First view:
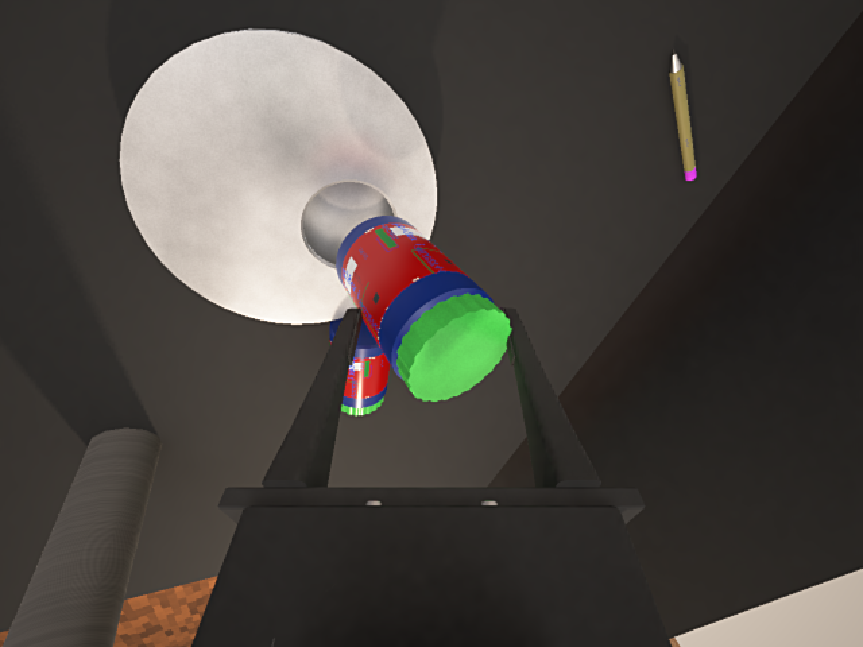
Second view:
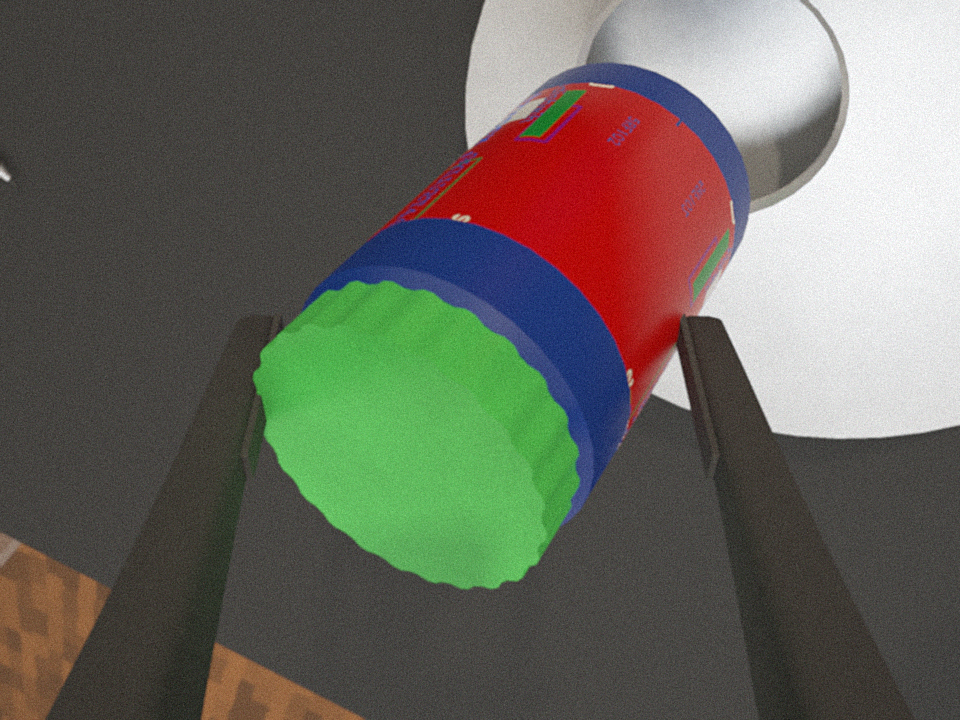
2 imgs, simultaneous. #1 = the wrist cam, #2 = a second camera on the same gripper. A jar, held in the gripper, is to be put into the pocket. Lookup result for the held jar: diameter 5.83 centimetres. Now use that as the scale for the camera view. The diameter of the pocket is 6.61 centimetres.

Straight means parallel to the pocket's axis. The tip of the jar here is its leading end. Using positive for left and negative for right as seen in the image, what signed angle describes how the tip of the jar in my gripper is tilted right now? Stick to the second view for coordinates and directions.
-9°

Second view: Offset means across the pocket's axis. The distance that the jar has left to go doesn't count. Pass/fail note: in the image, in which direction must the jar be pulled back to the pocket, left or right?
Right

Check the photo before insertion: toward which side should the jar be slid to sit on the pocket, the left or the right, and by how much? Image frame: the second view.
The right, 10.1 mm
